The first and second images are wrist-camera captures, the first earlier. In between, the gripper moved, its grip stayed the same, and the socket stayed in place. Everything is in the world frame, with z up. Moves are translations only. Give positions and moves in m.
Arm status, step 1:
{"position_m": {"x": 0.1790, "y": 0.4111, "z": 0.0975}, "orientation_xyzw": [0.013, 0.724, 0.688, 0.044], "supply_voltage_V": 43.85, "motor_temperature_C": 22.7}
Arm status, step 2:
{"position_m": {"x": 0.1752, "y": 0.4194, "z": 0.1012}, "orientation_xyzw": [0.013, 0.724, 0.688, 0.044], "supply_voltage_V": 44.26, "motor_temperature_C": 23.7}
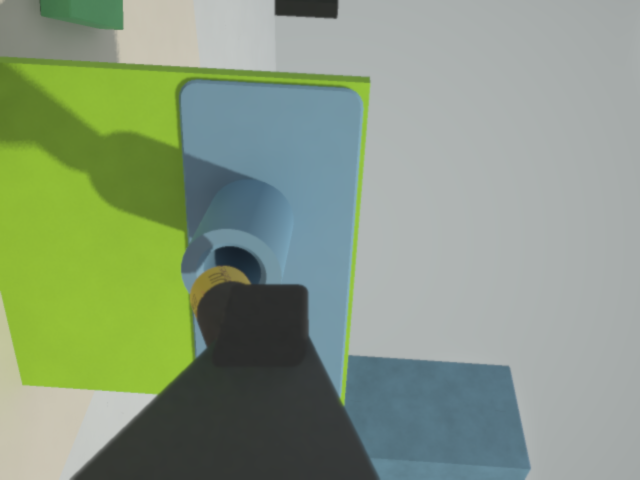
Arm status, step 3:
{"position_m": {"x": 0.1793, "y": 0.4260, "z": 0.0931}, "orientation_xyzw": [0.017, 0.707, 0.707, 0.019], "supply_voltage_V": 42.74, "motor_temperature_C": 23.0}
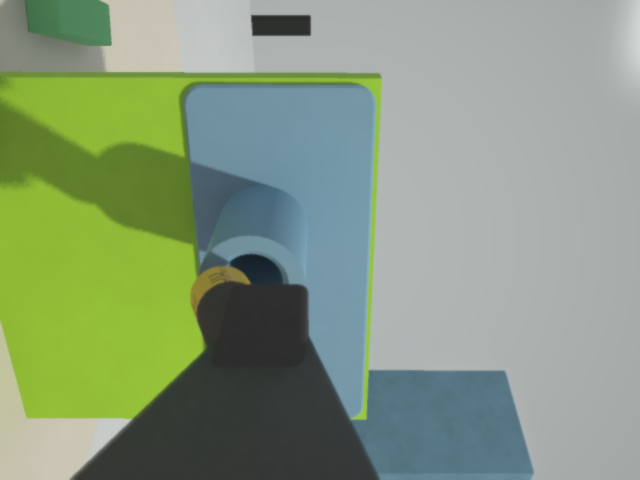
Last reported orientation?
[0.017, 0.707, 0.707, 0.019]
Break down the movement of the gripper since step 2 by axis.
{"x": 0.0041, "y": 0.0066, "z": -0.0081}
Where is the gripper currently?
{"x": 0.1793, "y": 0.4260, "z": 0.0931}
